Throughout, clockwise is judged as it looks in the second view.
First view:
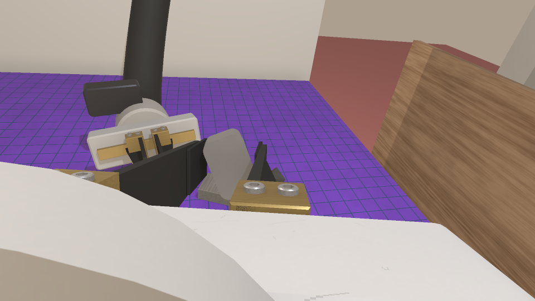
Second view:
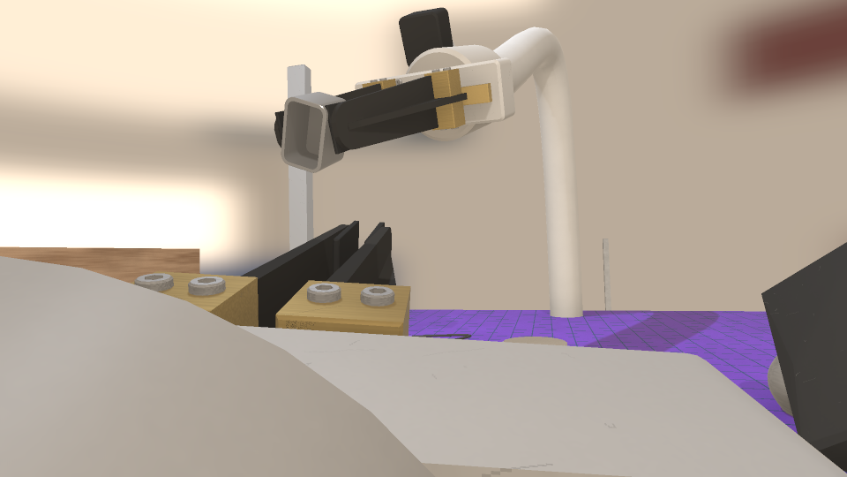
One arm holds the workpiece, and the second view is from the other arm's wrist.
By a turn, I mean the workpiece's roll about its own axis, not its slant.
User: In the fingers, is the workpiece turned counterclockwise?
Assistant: no
